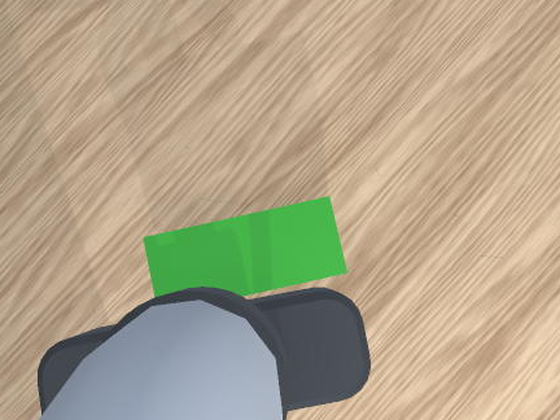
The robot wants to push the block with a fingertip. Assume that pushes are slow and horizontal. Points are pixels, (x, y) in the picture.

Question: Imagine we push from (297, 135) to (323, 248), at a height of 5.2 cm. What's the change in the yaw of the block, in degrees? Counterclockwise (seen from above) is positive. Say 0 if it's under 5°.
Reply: -26
